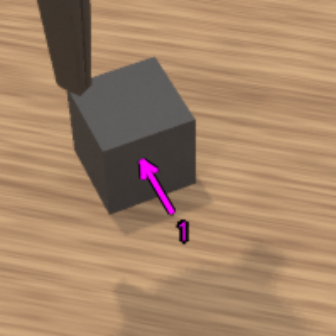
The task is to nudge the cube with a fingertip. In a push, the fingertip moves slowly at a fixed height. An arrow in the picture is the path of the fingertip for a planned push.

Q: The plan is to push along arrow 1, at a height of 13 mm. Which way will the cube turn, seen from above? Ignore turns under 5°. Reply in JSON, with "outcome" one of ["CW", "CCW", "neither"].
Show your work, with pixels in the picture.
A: The push goes from (171, 211) to (142, 162).
In the picture, it goes mostly up.
The center of mass is at (132, 135). Projected to the push's height, it's at (132, 145).
The push's line passes through the center of mass.
Pushing up, through the center of mass, slides it with almost no turn.
Answer: {"outcome": "neither"}
